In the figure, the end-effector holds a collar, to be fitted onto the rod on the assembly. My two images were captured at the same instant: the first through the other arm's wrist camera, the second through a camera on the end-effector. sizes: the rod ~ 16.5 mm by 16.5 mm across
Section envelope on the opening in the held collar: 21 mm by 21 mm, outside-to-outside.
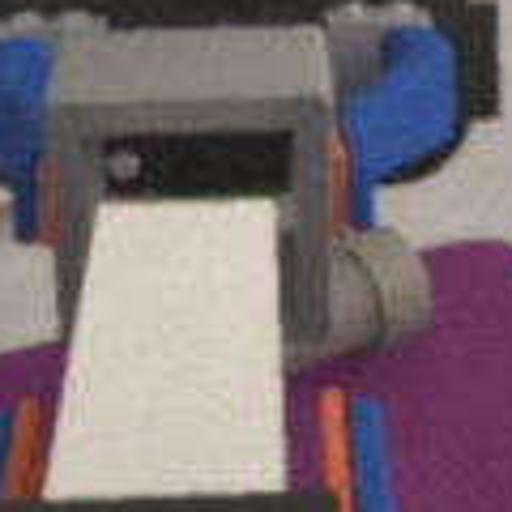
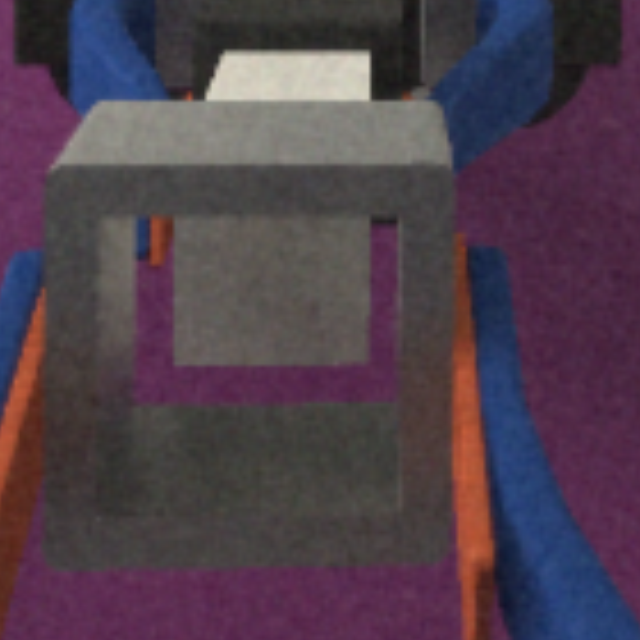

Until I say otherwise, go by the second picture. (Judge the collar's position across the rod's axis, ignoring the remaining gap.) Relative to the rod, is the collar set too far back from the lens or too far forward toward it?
Too far forward toward the lens, 2 mm.
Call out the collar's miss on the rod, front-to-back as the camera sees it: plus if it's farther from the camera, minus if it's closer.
-2 mm
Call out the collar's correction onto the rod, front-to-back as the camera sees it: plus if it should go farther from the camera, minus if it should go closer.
+2 mm
